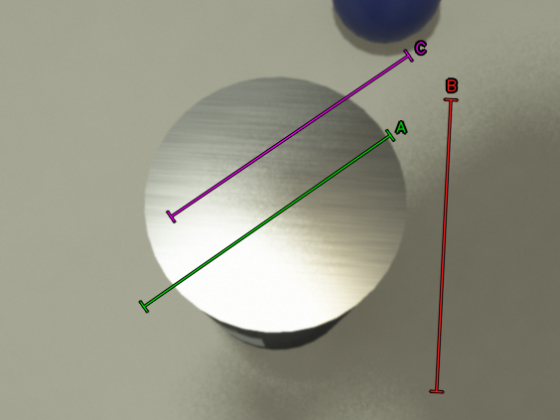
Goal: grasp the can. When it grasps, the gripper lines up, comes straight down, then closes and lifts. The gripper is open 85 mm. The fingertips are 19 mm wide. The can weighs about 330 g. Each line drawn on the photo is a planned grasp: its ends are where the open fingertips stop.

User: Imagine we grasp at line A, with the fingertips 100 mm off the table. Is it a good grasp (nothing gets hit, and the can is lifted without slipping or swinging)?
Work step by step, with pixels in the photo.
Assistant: Open fingertips: (143, 306) and (390, 135)
Way in: clear.
The fingers overlap it by 22 mm from their tips.
Width at the pads: 65 mm
Once gripped, the pads press on it head-on.
Weight: about 330 g
Center of mass: (276, 243), 1 mm horizontally from the middle of where it's gripped
The pads can hold that.
Answer: Yes
